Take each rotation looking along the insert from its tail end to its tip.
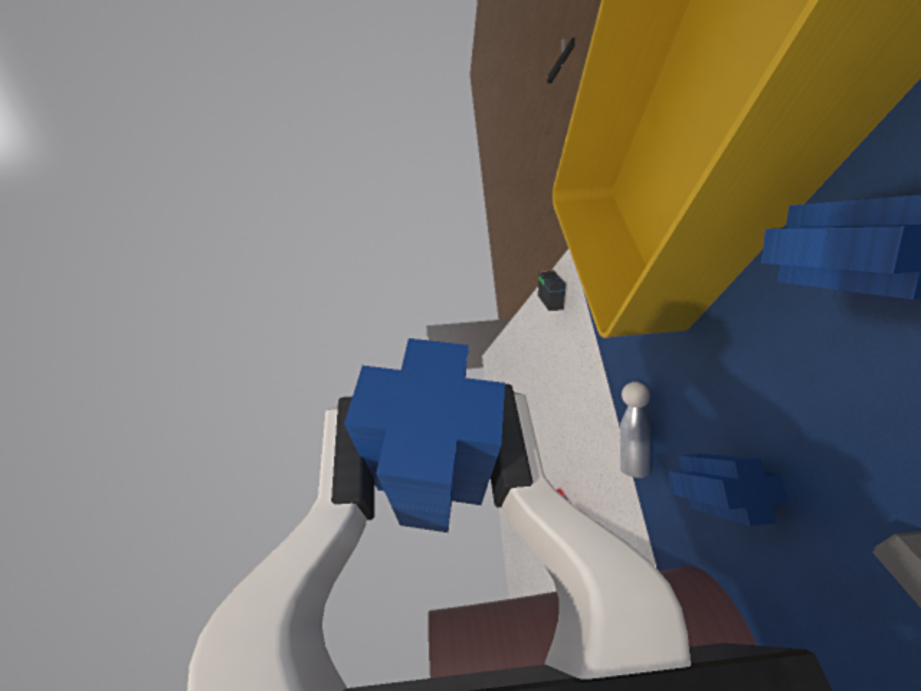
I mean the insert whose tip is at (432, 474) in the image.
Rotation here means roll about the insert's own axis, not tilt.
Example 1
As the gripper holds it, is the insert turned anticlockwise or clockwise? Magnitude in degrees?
clockwise, 13 deg

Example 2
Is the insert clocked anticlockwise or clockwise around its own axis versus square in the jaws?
clockwise
